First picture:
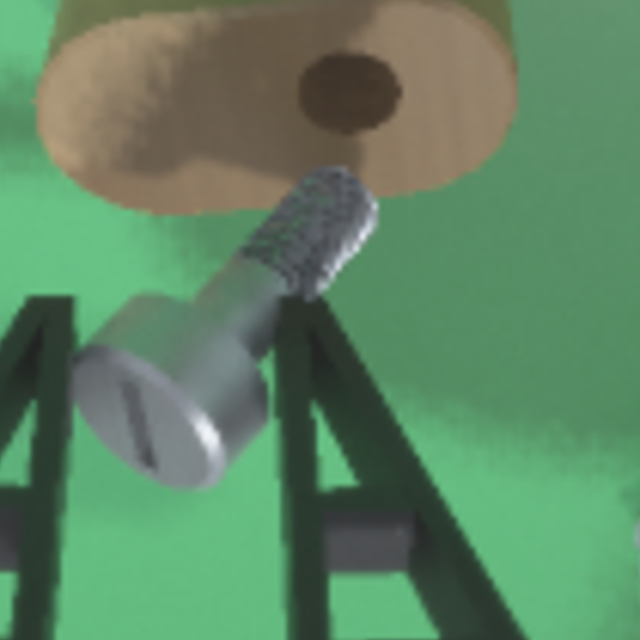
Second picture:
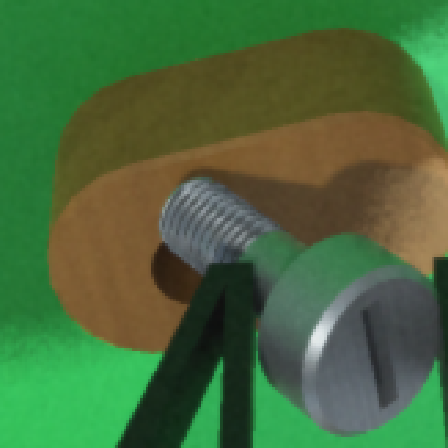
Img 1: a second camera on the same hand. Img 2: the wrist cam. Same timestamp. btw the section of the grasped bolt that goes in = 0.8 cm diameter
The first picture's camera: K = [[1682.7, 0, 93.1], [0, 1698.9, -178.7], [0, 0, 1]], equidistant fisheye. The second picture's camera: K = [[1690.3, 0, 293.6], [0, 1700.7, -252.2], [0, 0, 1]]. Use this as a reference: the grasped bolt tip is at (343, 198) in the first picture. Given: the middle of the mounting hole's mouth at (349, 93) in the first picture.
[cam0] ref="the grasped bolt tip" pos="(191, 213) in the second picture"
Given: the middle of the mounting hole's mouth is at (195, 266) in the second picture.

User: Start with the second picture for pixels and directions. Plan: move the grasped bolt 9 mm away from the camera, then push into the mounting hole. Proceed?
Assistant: Not yet. Swing the grasped bolt's rear end 31 deg left and 4 deg away from the camera, pivoting on its leading end. Then make that move, and push it straight in.

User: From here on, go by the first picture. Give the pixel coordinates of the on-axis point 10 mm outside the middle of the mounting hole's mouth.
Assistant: (347, 170)

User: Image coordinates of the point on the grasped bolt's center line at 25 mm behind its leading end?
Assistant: (176, 385)

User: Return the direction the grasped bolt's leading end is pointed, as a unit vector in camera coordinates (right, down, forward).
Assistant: [0.62, -0.46, 0.64]

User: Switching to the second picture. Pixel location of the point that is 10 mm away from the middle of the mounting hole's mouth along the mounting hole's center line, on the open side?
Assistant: (199, 329)

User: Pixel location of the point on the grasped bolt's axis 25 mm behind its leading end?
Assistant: (345, 328)

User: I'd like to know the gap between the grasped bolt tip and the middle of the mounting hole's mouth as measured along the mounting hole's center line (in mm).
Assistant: 4 mm

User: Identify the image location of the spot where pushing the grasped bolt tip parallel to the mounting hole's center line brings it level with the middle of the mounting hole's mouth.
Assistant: (190, 192)

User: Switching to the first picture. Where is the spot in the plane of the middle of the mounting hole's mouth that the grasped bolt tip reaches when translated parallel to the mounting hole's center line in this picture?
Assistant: (343, 170)
